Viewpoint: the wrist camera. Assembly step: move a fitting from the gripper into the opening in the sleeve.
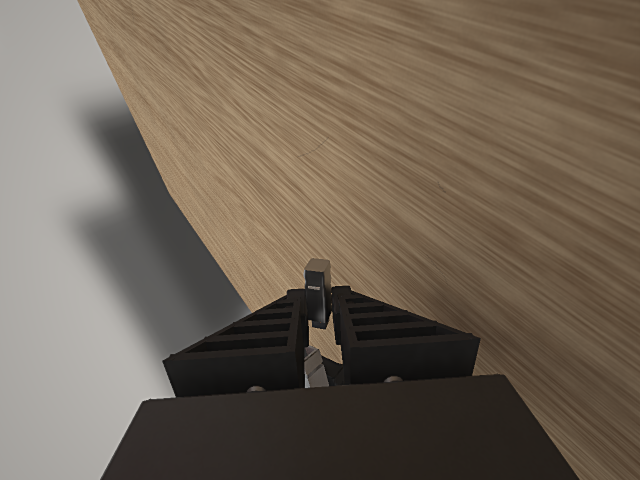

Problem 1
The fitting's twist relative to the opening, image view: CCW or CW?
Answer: CCW

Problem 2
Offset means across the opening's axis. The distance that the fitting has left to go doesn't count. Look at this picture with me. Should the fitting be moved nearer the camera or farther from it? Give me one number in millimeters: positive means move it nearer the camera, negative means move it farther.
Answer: +1.9 mm

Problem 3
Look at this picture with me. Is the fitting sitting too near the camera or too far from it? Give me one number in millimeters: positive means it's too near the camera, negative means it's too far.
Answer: -1.9 mm

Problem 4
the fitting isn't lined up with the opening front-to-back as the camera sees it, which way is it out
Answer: back, away from the camera

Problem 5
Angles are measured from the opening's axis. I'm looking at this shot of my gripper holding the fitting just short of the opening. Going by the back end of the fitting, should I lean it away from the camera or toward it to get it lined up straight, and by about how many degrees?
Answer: Away from the camera, 11°

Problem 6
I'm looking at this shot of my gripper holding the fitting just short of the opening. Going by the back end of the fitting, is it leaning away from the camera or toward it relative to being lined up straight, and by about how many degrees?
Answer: Toward the camera, 11°

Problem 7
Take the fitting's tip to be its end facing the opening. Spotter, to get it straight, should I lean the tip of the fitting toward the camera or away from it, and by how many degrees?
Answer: Toward the camera, 11°

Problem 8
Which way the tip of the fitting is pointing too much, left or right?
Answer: It points too much to the left.

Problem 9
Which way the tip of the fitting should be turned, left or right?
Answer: It should be turned to the right.

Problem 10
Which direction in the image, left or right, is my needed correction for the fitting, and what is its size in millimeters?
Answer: Left, 9.8 mm

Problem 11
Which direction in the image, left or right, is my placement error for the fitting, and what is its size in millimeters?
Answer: Right, 9.8 mm
